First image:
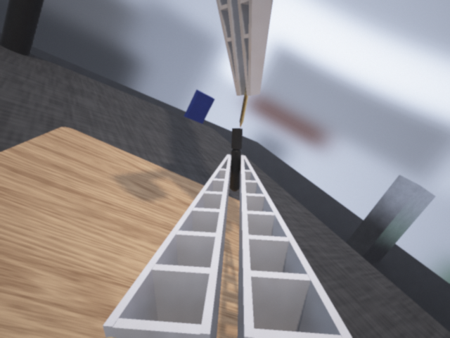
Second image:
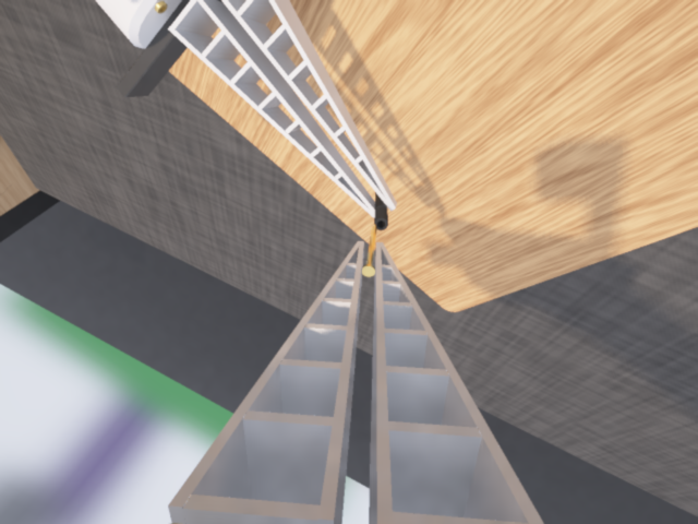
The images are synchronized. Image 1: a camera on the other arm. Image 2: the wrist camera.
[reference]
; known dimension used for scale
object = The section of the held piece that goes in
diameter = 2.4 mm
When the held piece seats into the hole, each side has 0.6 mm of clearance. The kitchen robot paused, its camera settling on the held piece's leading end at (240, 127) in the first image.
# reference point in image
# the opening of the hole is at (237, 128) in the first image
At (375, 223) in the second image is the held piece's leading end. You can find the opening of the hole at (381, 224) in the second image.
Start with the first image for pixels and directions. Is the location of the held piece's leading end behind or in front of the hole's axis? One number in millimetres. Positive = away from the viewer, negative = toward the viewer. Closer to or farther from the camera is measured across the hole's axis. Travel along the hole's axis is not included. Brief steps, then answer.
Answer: The first image: tip at (240, 127), hole at (237, 128)
The second image: tip at (375, 223), hole at (381, 224)
Let g be the gap along the axis, d the offset away from the first image's camera, and s the offset to the right in the first image
s ≈ 1.6 mm
In the first image it looks 0.6 mm out along the axis: 1.0 g + 0.09 d = 0.6
In the second image it looks -0.2 mm out along the axis: 0.45 g + 0.71 d + 0.54 s = -0.2
Solving: g = 0.8 mm, d = -2.0 mm
Answer: -2.0
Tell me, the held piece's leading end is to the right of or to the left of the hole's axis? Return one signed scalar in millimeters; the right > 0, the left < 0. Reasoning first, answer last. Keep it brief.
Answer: Tip at (240, 127), hole at (237, 128)
Gap along the axis ≈ 0.8 mm
Pushed straight in, it lands at (240, 129)
Its miss has a component of 2.9 px to the right
Scale that way ≈ 1.74 px/mm
Offset = 2.9 / 1.74 = 1.7 mm
Answer: 1.7
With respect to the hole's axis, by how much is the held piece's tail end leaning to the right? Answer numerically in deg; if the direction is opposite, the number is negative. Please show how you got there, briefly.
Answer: Tip at (240, 127)
10 mm back along its center line: (243, 109)
If it were straight, that would be at (241, 109)
The difference has a component of 2.4 px to the right
At about 1.79 px/mm, that's 2.4 / 1.79 = 1.3 mm
Its tail end leans asin(1.3 / 10) = 7° that way, so its tip points to the left
Answer: 7
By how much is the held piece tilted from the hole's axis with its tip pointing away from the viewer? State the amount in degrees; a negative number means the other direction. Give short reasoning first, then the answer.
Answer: If it were straight, the held piece would be seen about 85° from end-on
It's seen about 89° from end-on
Its tail end leans 89 - 85 = 4° away from the viewer, so its tip points toward the viewer
Answer: -4
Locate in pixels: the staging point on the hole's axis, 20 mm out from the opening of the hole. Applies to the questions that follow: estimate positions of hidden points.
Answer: (239, 92)
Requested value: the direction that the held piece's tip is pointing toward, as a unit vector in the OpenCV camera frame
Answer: [-0.17, 0.97, 0.19]
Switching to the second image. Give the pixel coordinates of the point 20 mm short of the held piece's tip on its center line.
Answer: (370, 252)
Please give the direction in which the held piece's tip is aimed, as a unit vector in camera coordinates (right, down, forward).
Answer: [0.13, -0.64, 0.76]
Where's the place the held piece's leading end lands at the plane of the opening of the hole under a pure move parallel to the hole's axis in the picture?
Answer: (375, 223)
